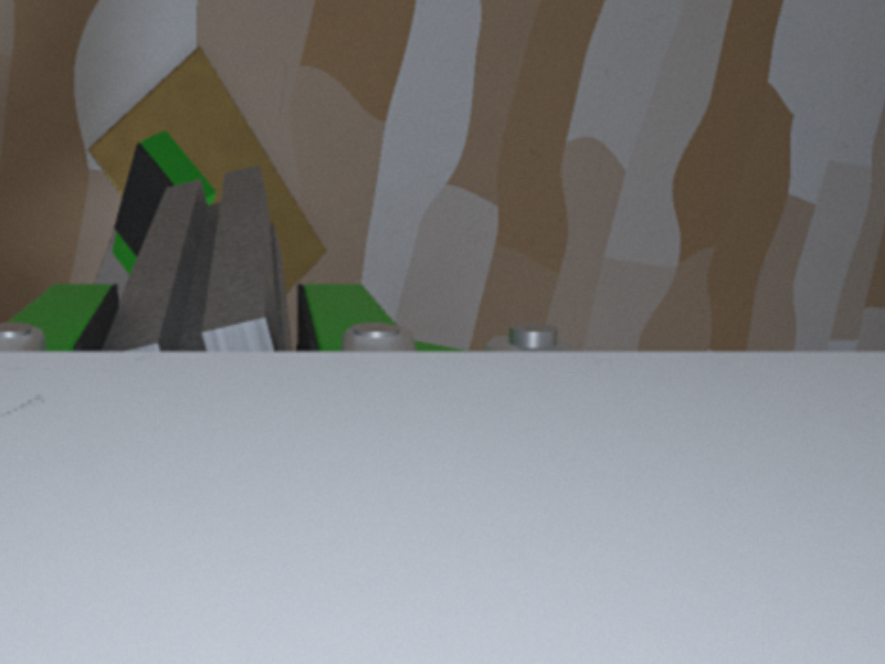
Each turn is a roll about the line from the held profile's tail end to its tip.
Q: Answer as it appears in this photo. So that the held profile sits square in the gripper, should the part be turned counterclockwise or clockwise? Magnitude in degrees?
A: 14° clockwise
